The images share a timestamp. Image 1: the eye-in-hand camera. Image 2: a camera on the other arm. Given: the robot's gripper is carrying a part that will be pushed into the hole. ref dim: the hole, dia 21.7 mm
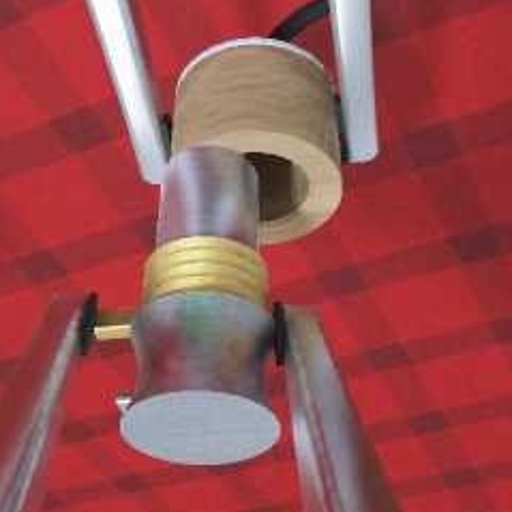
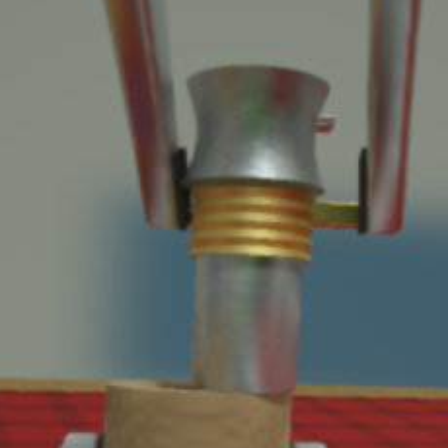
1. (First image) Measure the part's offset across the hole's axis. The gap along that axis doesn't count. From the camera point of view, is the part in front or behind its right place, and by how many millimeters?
In front, 4.3 mm
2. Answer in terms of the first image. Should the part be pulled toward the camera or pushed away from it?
pushed
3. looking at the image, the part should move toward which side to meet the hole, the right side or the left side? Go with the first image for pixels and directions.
the right side
